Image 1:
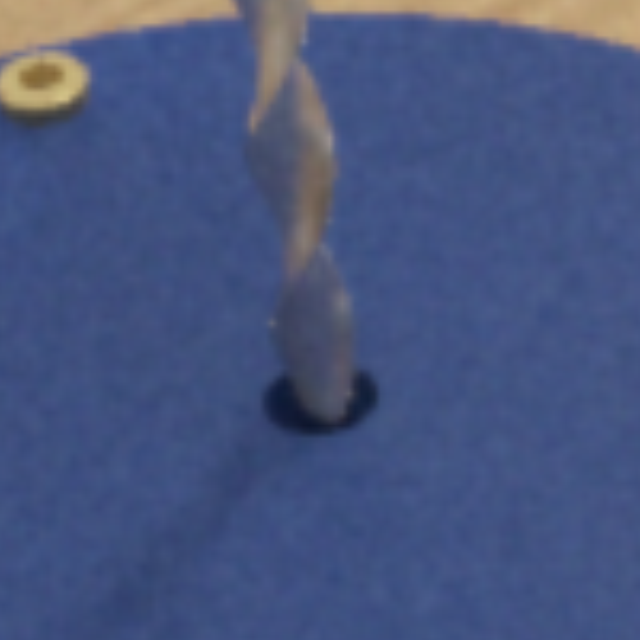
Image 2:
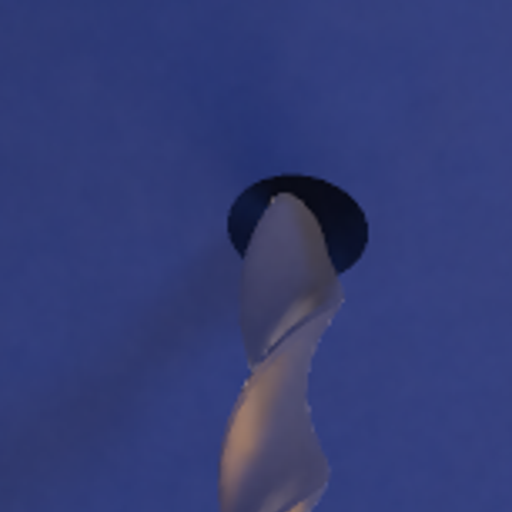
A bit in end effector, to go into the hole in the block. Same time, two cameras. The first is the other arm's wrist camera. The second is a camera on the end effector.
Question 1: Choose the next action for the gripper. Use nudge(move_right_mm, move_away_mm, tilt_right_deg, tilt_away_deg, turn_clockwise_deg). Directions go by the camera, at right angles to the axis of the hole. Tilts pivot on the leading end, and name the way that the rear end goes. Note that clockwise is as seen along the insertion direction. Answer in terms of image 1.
nudge(0.0, 0.0, 0, 0, 0)
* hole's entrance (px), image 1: [320, 397]
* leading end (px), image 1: [320, 396]
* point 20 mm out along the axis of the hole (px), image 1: [288, 145]
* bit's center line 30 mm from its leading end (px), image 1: [270, 6]
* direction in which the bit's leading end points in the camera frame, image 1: [0.09, 0.71, 0.69]
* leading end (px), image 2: [298, 231]
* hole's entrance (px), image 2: [298, 229]
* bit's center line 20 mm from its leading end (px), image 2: [273, 481]
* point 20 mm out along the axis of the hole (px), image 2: [273, 479]
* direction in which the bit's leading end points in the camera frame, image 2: [-0.09, -0.72, 0.69]
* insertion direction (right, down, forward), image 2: [-0.09, -0.72, 0.69]
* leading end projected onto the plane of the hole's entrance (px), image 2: [298, 229]
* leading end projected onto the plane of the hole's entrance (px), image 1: [320, 397]
